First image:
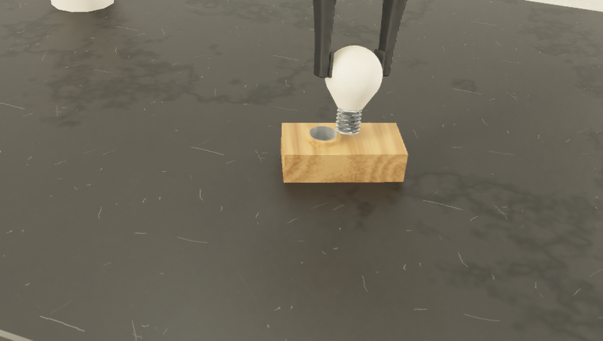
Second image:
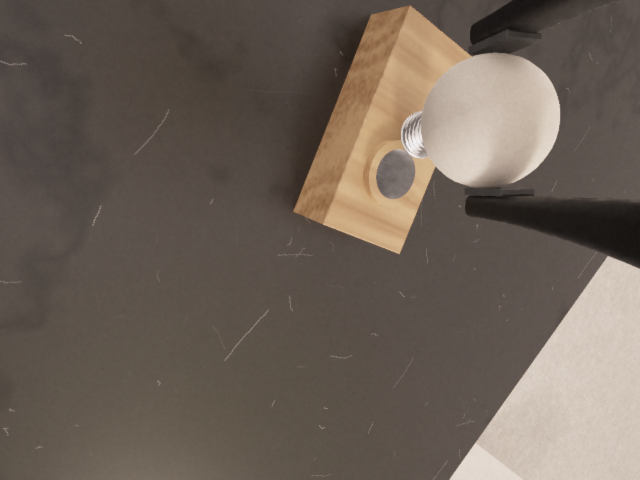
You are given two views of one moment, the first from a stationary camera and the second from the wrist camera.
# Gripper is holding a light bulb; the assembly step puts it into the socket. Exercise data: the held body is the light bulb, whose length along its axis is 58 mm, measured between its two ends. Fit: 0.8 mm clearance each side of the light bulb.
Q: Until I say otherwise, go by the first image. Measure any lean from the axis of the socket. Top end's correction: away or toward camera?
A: toward
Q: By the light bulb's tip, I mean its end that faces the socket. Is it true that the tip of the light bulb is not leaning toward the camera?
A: No
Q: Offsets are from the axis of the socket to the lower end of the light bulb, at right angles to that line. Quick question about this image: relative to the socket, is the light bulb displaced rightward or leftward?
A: It's displaced rightward.
